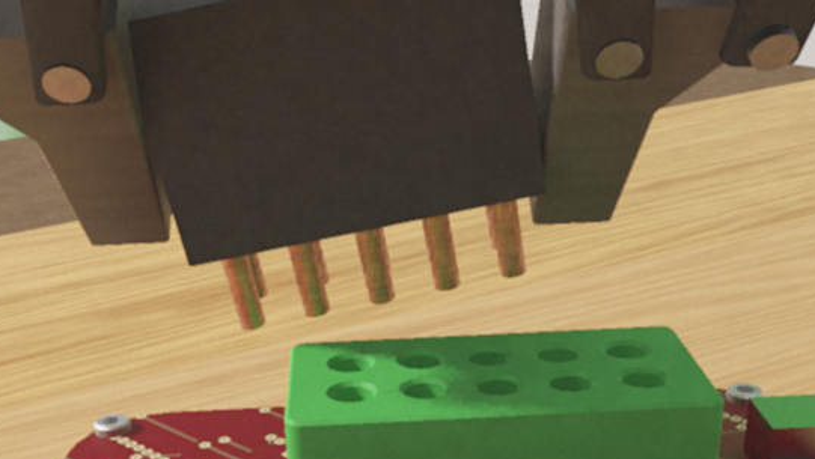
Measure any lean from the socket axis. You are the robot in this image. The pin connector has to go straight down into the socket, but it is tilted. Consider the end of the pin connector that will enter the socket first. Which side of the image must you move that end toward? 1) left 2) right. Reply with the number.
1
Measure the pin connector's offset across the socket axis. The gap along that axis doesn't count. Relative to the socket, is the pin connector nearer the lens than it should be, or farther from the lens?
Farther
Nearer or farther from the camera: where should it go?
nearer
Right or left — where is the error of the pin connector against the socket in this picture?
Left
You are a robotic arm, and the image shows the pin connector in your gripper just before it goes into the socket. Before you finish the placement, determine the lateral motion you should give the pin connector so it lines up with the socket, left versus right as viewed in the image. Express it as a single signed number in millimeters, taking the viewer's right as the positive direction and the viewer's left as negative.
+13 mm
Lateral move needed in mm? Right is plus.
13 mm
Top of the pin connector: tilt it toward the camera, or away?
Away
